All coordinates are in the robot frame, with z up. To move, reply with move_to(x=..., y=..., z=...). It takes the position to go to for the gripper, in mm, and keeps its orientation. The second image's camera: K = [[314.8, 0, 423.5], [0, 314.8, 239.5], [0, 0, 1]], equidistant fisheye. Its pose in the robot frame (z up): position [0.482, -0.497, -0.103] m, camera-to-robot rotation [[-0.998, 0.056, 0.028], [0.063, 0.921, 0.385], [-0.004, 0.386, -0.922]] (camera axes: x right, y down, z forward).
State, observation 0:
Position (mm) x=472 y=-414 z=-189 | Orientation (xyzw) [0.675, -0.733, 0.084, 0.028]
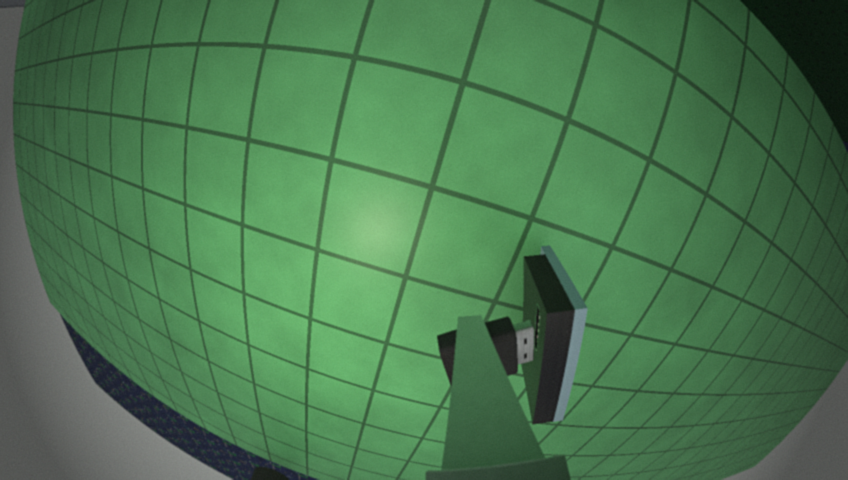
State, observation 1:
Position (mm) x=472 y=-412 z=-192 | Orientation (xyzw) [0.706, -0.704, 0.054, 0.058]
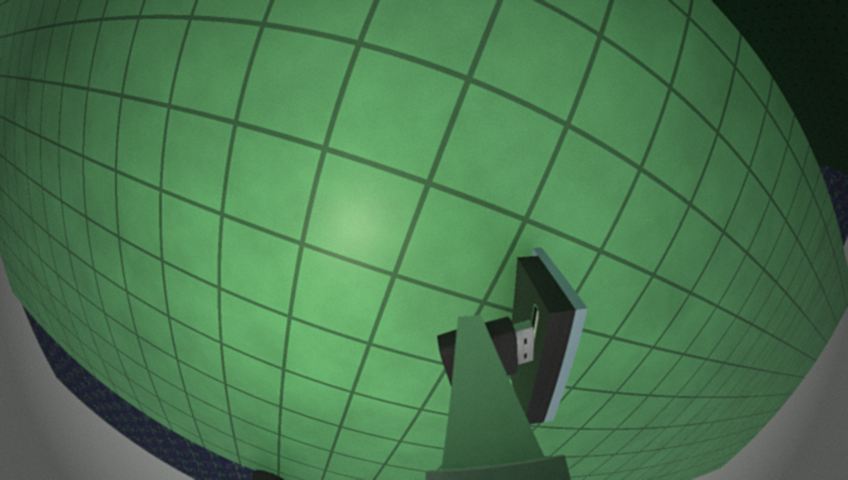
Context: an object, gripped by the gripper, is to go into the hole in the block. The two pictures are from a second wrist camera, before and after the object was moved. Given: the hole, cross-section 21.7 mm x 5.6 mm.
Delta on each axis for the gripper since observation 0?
x=0 y=2 z=-3
